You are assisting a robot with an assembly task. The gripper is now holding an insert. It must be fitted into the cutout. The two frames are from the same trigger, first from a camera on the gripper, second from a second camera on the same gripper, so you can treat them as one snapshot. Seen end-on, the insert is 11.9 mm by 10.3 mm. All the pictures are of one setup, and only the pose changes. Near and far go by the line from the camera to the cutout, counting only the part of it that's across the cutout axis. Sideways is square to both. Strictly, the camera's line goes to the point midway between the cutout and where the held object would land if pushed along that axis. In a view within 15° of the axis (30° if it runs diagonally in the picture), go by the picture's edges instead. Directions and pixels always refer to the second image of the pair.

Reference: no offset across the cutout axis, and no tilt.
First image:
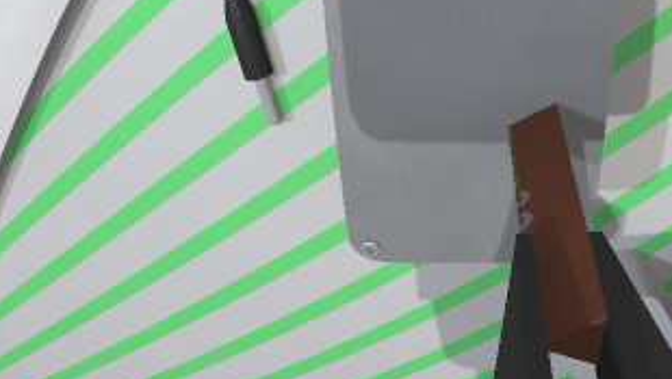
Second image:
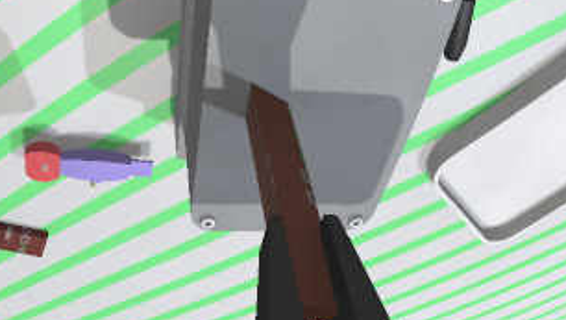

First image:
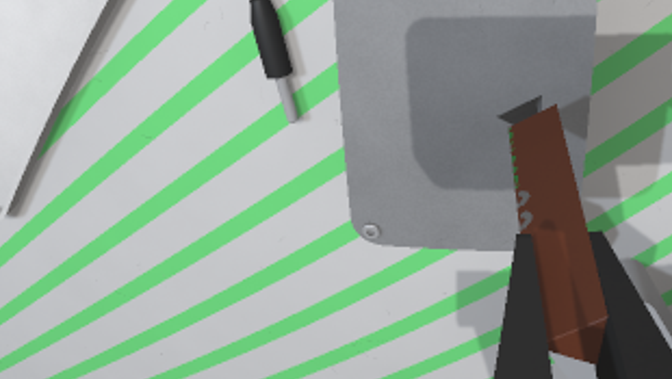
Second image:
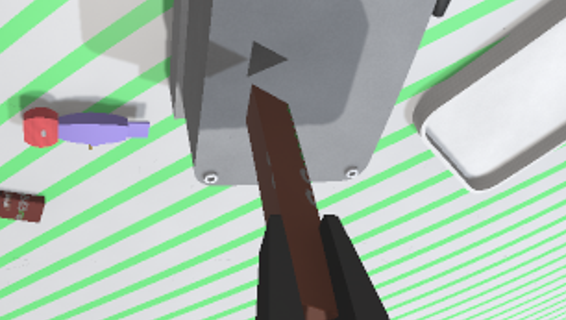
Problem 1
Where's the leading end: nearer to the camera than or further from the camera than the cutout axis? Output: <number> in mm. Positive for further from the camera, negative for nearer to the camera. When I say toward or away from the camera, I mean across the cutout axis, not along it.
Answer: 2.9

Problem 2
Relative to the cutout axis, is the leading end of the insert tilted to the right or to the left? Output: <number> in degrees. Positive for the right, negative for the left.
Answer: 2

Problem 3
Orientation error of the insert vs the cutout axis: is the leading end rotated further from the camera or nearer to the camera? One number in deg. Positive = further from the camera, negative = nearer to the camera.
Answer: 5

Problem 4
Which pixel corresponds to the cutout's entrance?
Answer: (263, 59)

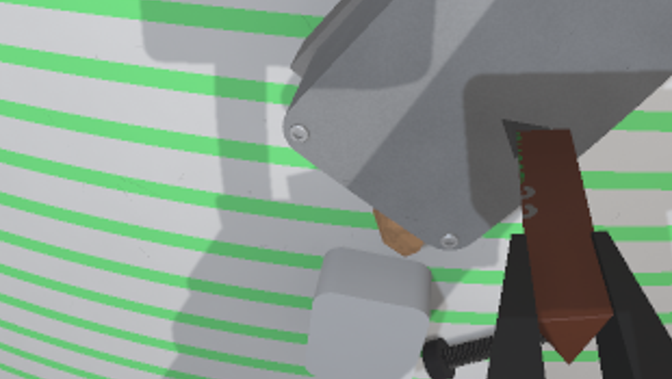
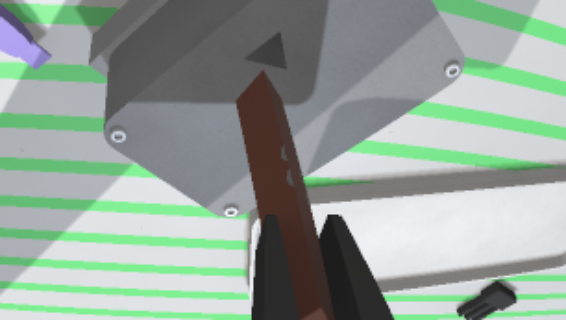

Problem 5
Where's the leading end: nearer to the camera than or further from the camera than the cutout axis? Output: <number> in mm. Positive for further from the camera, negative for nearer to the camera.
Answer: 2.7

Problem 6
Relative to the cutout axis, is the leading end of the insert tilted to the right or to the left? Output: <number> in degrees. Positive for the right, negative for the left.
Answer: 0

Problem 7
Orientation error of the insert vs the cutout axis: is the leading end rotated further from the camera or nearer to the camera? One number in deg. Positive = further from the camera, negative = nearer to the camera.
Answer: -7

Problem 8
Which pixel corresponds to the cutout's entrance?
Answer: (270, 53)

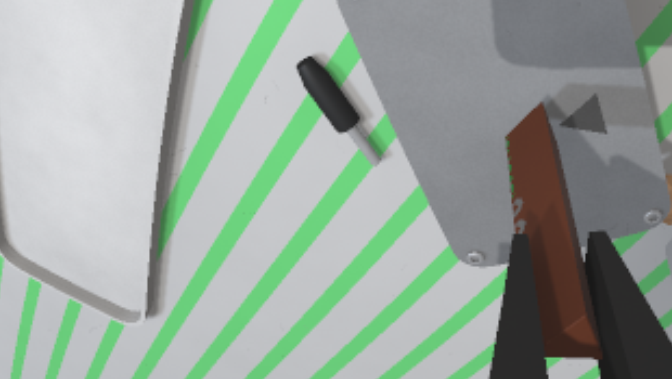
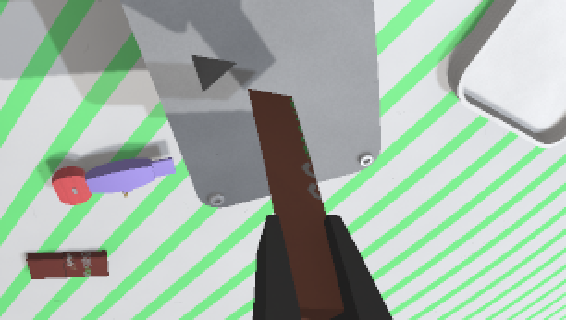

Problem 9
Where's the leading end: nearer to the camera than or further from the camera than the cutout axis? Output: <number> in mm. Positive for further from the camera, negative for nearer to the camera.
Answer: 8.1

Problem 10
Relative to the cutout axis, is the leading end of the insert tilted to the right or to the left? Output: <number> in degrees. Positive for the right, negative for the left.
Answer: 4

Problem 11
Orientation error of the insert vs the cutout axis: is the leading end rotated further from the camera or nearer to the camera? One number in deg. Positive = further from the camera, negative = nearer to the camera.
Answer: -1

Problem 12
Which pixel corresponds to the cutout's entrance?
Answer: (210, 70)

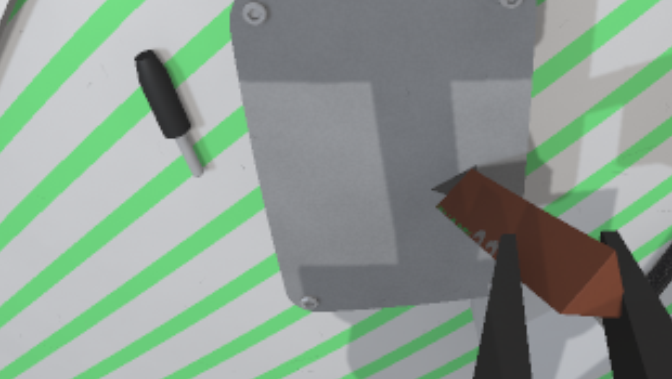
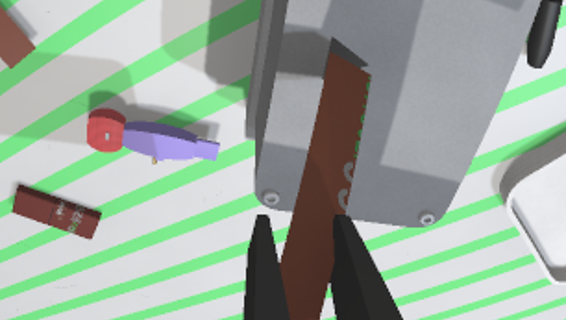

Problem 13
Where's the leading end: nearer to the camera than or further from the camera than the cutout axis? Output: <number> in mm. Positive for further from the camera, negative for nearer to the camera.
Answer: 0.0

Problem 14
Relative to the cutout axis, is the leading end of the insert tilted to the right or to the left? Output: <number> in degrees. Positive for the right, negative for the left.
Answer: 20

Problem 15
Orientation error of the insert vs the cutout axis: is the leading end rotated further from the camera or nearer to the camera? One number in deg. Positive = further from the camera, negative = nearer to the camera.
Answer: -20

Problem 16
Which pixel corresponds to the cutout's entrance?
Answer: (341, 60)

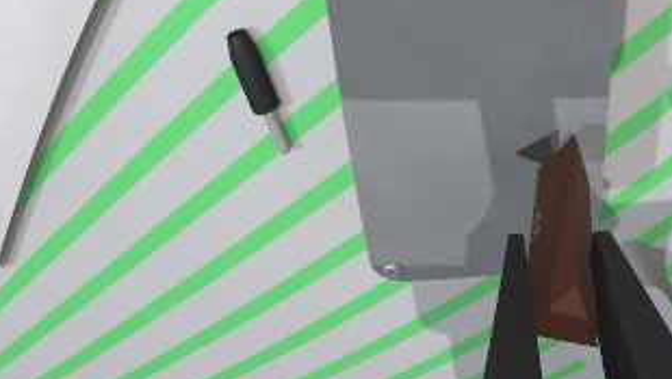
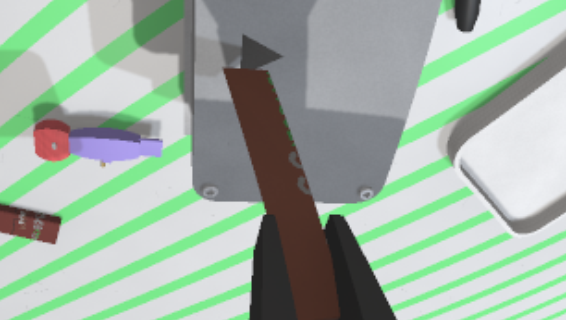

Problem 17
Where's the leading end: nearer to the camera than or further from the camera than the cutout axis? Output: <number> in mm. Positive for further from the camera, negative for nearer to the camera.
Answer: 0.9

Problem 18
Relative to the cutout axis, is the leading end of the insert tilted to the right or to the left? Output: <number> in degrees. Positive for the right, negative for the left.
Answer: -8

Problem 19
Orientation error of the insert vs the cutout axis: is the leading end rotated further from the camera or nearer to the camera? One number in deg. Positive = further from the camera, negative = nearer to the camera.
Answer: -17

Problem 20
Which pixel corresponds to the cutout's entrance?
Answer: (255, 55)
